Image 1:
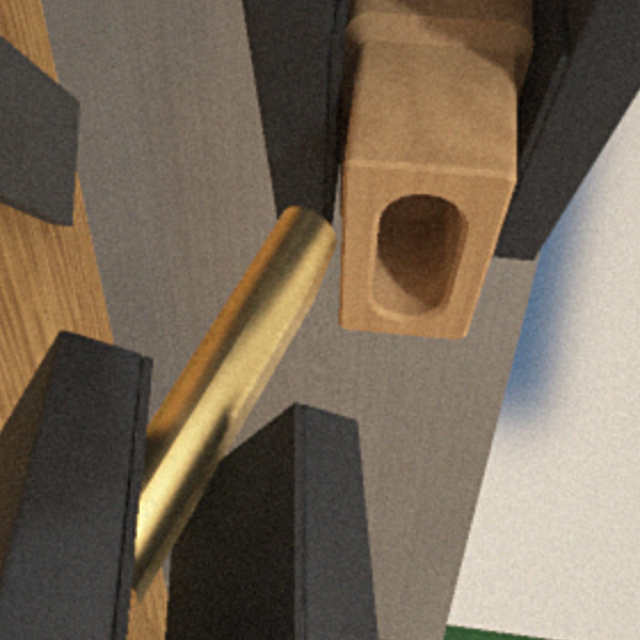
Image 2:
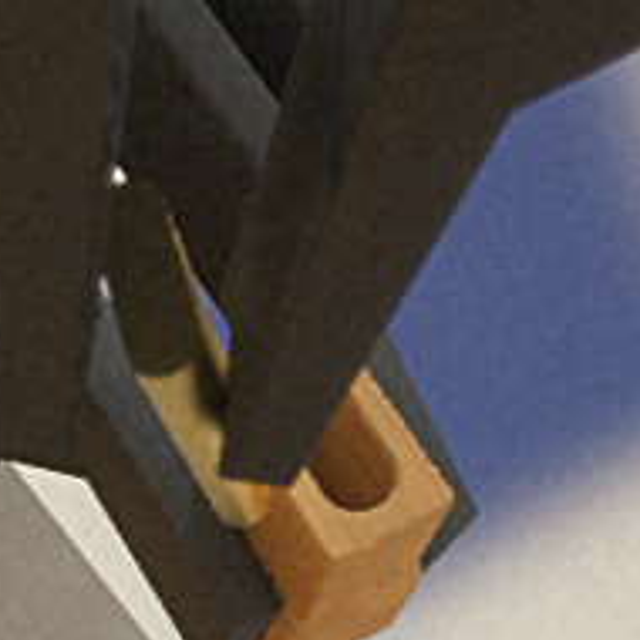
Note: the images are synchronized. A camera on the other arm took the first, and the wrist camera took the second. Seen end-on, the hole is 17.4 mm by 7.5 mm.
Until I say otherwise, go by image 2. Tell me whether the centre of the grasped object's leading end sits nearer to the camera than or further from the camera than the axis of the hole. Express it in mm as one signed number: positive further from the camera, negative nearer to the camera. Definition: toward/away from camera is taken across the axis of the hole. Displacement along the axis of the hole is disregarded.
-5.9
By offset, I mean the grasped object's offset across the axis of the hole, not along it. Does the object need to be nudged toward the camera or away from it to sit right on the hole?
Away from it
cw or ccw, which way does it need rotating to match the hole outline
ccw
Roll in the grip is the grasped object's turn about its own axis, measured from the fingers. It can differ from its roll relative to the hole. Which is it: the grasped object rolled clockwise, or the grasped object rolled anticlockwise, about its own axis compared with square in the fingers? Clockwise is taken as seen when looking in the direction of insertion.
anticlockwise
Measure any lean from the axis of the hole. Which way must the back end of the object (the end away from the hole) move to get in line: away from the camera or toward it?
Away from the camera
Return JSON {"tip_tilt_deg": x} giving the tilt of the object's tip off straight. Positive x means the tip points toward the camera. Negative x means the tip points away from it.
{"tip_tilt_deg": -14}
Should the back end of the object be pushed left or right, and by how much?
Right, 13°
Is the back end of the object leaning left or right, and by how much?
Left, 13°
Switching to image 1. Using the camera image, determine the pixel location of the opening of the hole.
(413, 265)
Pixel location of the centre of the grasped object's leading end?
(298, 262)
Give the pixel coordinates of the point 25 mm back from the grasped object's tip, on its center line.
(161, 490)
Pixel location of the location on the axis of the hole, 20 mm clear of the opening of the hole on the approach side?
(400, 453)
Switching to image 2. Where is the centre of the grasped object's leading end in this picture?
(228, 454)
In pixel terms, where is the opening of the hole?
(331, 437)
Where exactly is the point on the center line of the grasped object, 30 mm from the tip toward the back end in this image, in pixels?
(156, 301)
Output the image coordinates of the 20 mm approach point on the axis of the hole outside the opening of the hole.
(382, 298)
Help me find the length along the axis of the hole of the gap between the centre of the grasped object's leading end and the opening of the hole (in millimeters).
2.6 mm
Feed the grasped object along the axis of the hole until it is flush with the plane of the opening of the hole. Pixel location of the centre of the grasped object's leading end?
(226, 468)
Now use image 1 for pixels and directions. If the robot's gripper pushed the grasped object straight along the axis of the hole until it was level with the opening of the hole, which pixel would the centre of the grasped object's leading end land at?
(301, 240)
